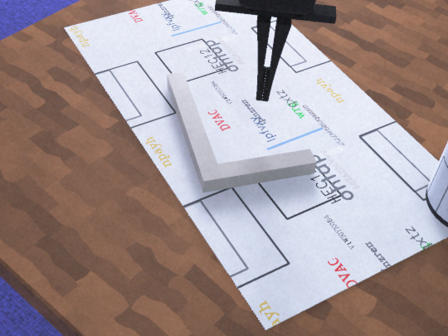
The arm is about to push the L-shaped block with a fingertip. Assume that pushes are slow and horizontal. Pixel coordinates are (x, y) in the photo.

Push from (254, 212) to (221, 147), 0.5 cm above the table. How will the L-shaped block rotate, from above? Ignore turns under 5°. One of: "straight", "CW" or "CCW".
straight
